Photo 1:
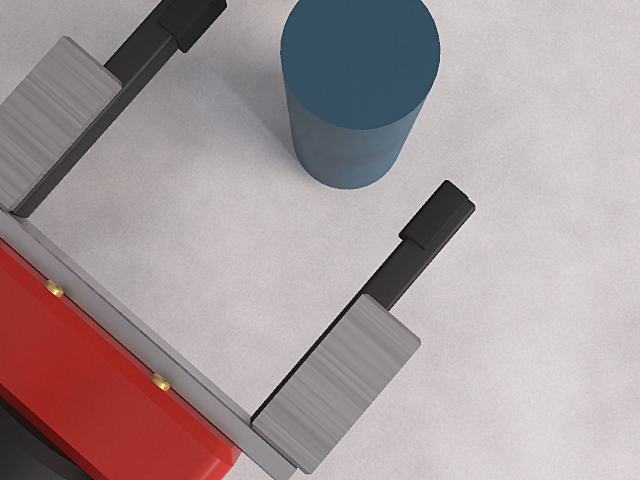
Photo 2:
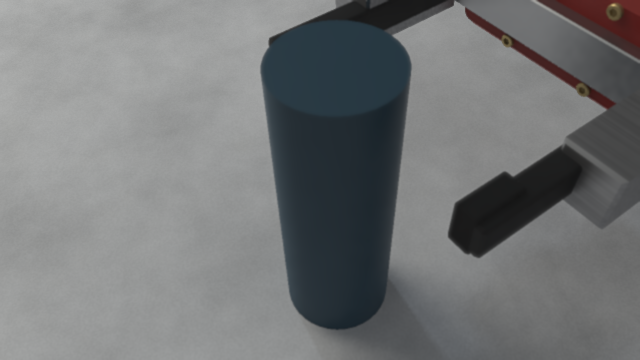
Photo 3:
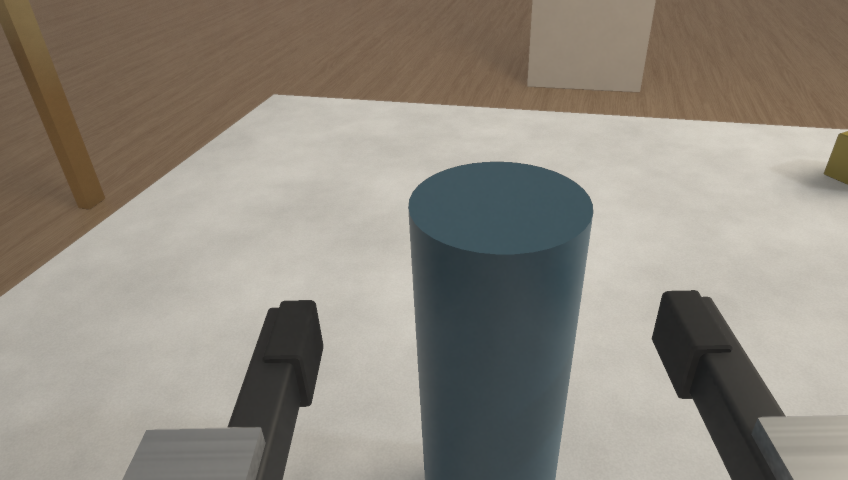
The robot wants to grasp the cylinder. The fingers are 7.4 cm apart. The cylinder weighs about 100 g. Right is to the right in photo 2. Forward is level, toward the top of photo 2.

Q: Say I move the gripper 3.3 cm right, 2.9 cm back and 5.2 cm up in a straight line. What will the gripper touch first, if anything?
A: The cylinder
